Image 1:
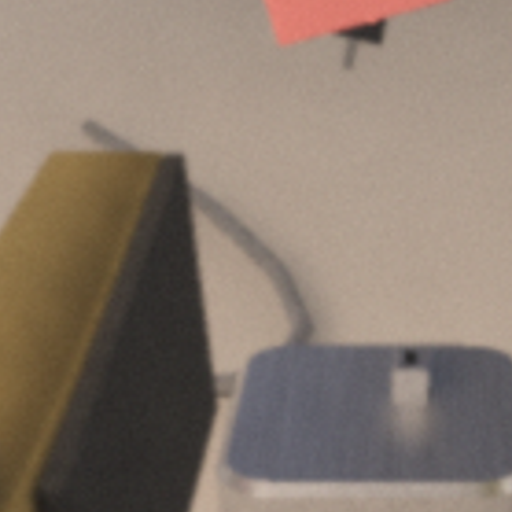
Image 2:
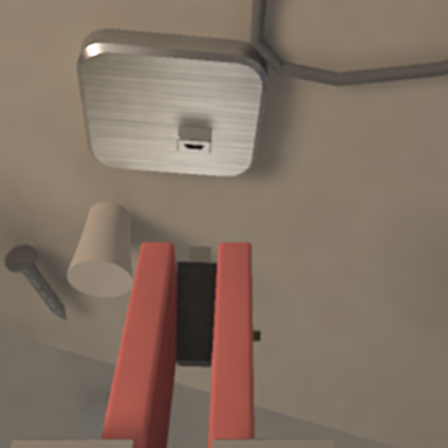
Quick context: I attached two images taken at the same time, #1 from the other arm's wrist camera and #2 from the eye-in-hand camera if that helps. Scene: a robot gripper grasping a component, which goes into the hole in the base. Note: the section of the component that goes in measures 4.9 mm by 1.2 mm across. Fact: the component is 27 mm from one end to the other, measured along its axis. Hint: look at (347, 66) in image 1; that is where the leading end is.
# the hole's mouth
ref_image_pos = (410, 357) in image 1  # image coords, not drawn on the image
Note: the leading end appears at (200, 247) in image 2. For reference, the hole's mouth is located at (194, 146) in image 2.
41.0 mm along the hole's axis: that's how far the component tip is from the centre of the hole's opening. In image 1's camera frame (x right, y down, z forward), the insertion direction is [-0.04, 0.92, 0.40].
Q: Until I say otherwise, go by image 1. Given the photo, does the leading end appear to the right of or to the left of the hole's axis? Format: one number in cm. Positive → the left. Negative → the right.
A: +0.8

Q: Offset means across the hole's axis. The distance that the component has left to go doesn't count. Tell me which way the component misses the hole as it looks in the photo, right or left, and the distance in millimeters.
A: Left, 8 millimeters

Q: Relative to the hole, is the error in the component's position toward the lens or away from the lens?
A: Away from the lens

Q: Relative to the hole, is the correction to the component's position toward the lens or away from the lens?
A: Toward the lens
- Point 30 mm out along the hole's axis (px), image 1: (411, 153)
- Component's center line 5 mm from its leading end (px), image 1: (355, 30)
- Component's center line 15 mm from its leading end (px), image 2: (197, 310)
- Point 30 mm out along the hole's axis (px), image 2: (188, 232)
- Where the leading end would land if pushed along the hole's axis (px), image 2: (206, 123)
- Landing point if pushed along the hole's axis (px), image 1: (350, 349)

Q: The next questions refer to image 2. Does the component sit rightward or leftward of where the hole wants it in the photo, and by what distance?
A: Rightward, 3 mm

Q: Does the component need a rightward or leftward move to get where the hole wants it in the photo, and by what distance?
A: Leftward, 3 mm
